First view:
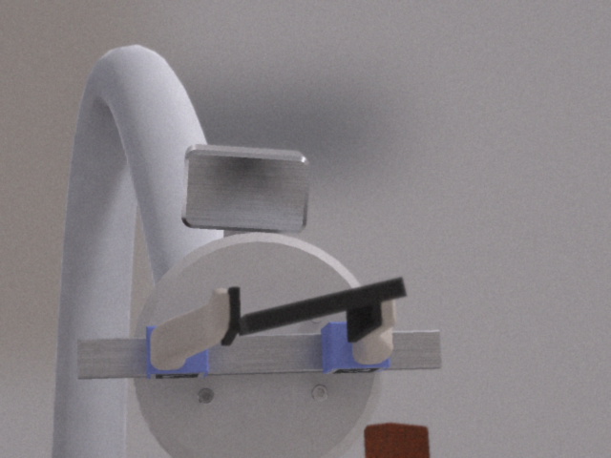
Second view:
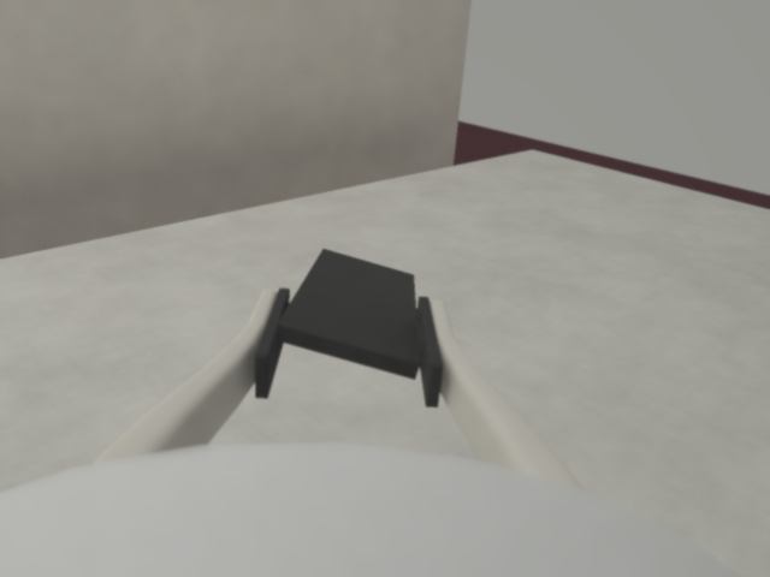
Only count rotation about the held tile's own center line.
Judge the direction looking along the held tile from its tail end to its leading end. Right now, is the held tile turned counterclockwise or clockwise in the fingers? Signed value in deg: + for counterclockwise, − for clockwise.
-12.2
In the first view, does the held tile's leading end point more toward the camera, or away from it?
toward
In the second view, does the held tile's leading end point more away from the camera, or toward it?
away
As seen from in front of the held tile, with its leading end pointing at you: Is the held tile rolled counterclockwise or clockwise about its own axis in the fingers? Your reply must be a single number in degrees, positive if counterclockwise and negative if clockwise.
12.2
